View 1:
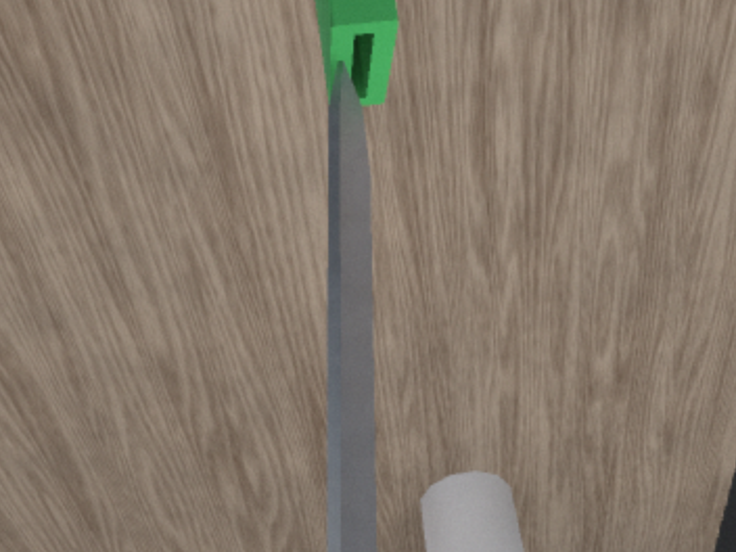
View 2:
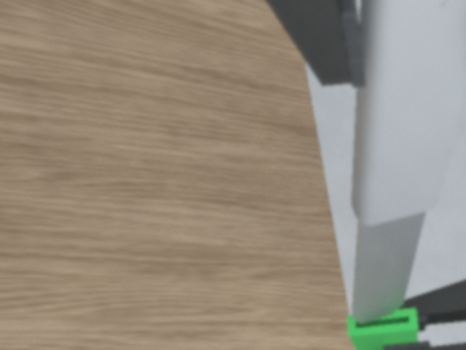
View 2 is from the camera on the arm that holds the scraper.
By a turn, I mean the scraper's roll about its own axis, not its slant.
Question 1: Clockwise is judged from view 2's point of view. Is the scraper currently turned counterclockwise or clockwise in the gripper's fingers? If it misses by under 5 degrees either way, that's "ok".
counterclockwise
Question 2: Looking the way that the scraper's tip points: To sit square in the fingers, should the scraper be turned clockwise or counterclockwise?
clockwise
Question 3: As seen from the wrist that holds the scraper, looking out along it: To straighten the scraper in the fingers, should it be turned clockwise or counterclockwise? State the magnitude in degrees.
clockwise, 13 degrees
